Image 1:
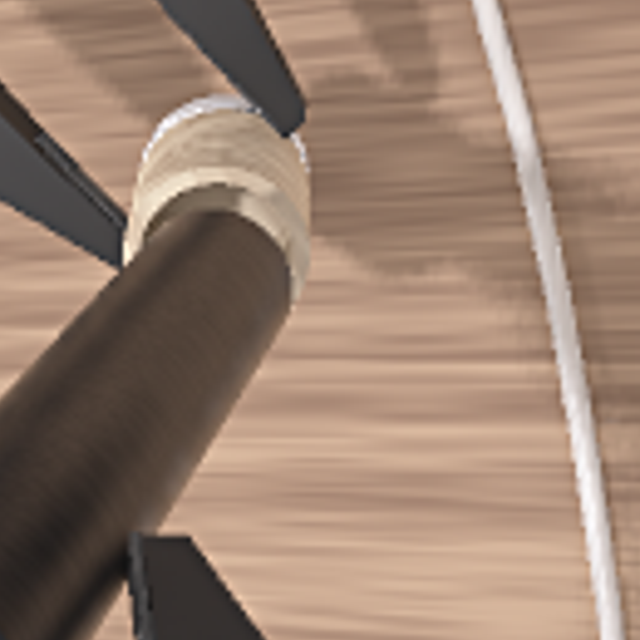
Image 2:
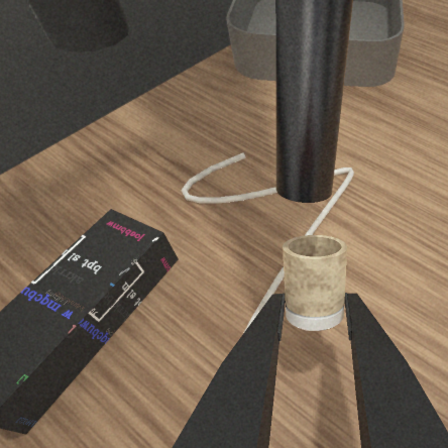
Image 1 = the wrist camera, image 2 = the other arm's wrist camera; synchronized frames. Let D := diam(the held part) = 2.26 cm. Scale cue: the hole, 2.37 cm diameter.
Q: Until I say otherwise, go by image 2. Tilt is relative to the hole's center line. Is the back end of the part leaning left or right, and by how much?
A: Right, 4°
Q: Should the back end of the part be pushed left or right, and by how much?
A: Left, 4°
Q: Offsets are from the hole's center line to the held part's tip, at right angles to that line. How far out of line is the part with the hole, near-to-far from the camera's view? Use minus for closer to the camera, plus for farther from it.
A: -4 mm
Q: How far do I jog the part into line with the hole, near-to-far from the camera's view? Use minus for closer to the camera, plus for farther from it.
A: +4 mm
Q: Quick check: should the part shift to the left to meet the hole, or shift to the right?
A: It should shift to the right.
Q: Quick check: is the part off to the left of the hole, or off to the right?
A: It's off to the left.
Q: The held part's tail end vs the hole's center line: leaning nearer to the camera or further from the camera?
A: Nearer
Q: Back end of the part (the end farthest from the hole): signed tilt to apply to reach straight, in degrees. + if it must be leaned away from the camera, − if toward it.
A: 11°
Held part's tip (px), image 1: (213, 287)
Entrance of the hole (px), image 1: (215, 256)
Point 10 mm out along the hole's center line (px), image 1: (213, 282)
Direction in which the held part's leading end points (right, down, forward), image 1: [0.33, -0.44, 0.84]
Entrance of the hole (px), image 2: (314, 246)
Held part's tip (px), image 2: (304, 189)
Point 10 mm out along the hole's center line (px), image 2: (314, 224)
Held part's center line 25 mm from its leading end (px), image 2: (307, 122)
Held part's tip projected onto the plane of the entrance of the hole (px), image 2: (305, 249)
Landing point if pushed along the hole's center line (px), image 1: (219, 222)
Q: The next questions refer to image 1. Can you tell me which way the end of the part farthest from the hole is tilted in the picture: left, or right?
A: Left
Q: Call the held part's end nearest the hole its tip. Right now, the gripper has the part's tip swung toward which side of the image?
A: Right
